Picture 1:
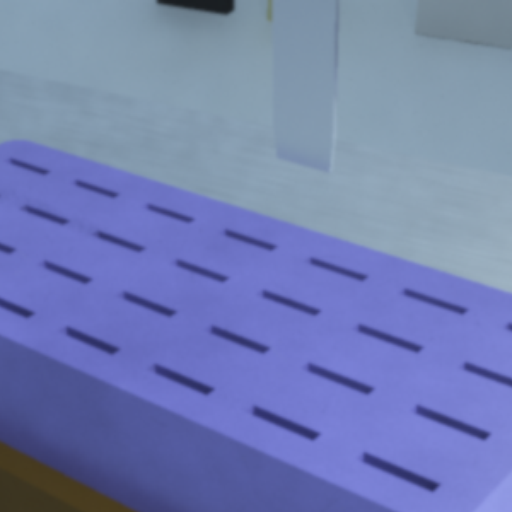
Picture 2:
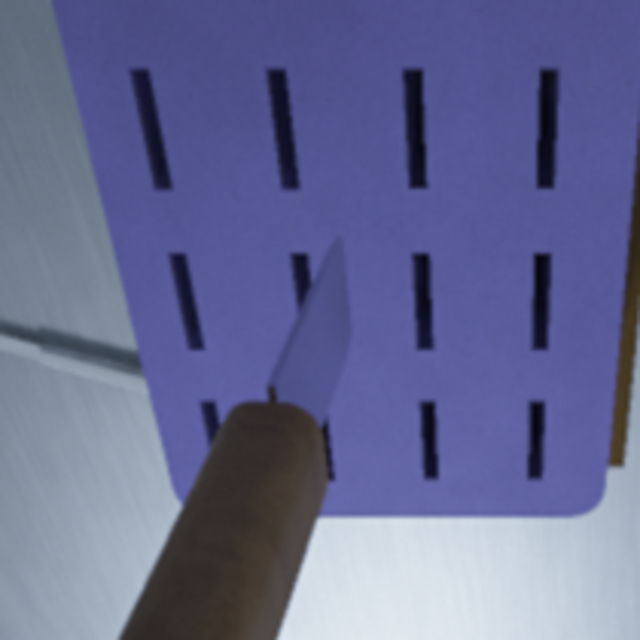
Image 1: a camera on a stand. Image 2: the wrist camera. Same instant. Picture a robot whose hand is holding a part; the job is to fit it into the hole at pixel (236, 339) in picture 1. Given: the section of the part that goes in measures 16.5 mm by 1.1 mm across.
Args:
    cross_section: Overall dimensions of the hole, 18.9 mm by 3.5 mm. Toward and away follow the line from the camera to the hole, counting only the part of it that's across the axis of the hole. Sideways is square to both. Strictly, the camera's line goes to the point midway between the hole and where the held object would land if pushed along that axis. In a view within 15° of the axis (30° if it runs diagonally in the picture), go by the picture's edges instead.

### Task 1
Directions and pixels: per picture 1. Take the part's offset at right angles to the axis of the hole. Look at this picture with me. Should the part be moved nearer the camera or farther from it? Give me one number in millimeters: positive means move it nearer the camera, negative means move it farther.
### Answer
+7 mm
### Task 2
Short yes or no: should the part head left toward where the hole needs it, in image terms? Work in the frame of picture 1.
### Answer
Yes
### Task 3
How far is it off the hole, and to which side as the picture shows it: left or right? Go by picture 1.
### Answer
15 mm to the right
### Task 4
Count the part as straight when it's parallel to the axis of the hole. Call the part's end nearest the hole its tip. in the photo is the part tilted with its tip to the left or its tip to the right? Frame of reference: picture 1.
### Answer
right
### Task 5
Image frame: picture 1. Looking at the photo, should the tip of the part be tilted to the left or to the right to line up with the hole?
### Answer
To the left.
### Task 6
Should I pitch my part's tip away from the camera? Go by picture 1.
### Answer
No.
